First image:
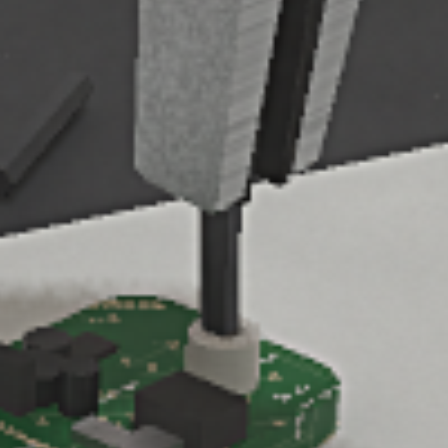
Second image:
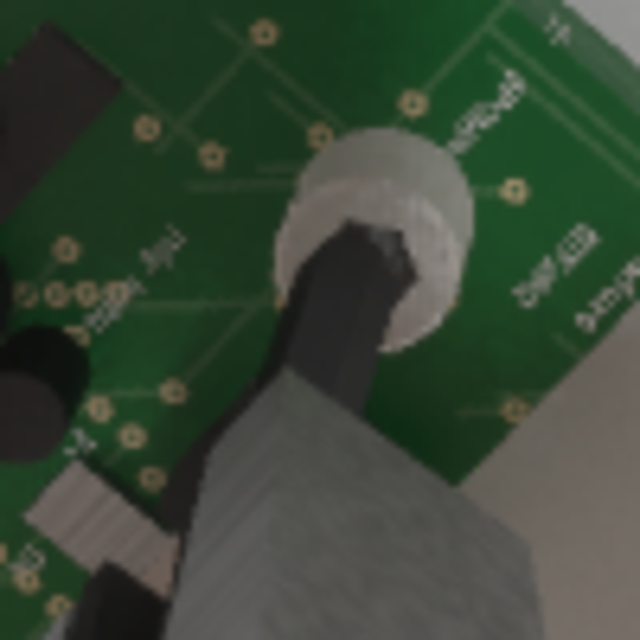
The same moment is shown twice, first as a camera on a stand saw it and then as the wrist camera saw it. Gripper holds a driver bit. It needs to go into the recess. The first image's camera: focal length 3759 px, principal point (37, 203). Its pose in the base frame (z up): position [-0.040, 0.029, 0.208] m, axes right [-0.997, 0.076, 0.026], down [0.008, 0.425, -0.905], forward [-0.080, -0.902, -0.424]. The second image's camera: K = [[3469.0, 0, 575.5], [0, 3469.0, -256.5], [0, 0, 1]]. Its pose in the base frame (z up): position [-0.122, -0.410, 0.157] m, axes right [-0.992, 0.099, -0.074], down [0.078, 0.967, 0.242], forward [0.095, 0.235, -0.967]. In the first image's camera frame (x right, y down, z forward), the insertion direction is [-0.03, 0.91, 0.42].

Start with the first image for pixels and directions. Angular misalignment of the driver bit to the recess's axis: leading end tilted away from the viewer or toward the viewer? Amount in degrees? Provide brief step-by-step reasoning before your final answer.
If it were straight, the driver bit would be seen about 63° from end-on
It's seen about 55° from end-on
Its rear end leans 63 - 55 = 8° toward the viewer, so its leading end points away from the viewer
=> away, 8 degrees

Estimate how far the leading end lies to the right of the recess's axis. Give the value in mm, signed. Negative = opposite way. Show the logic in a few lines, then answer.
Leading end at (219, 326), recess at (224, 329)
Gap along the axis ≈ 0.4 mm
Pushed straight in, it lands at (218, 329)
Its miss has a component of 5.8 px to the left
Scale that way ≈ 8.74 px/mm
Offset = 5.8 / 8.74 = 0.7 mm
=> -0.7

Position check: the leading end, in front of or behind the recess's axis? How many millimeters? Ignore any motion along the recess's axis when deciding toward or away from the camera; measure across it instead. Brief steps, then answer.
The first image: leading end at (219, 326), recess at (224, 329)
The second image: leading end at (349, 275), recess at (365, 268)
Let g be the gap along the axis, d the offset away from the first image's camera, and s the offset to the right in the first image
s ≈ -0.7 mm
In the first image it looks 0.3 mm out along the axis: 0.89 g + 0.45 d = 0.3
In the second image it looks 0.5 mm out along the axis: 0.41 g - 0.88 d - 0.25 s = 0.5
Solving: g = 0.4 mm, d = -0.2 mm
=> in front, 0.2 mm

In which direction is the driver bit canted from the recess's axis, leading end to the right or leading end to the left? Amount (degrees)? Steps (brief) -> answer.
Leading end at (219, 326)
10 mm back along its center line: (219, 254)
If it were straight, that would be at (223, 247)
The difference has a component of 2.9 px to the left
At about 8.84 px/mm, that's 2.9 / 8.84 = 0.3 mm
Its rear end leans asin(0.3 / 10) = 2° that way, so its leading end points to the right
=> right, 2 degrees
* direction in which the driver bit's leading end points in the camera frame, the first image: [0.02, 0.83, 0.55]
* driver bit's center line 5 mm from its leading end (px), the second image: (329, 335)
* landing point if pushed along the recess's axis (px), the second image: (350, 271)

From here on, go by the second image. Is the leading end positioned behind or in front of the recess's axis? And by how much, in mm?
behind, 0.4 mm

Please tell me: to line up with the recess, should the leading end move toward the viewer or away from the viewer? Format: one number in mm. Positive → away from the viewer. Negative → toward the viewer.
-0.4
